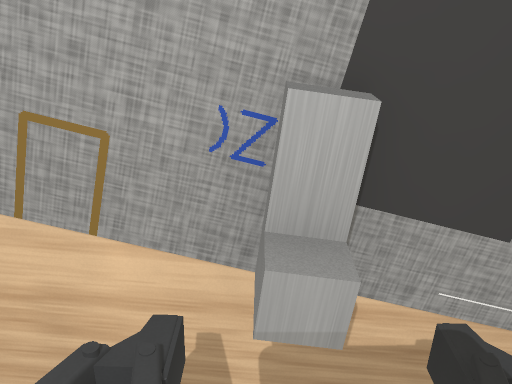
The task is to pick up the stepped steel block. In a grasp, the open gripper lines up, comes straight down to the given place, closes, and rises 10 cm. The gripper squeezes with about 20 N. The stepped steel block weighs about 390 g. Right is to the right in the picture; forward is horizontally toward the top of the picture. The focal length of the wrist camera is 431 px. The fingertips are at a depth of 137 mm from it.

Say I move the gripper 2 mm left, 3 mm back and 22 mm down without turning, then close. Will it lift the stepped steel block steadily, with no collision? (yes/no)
yes

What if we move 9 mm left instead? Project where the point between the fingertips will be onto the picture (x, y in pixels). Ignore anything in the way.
(279, 341)

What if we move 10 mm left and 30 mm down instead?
(273, 285)

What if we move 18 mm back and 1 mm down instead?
(304, 382)

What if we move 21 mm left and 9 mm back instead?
(241, 363)
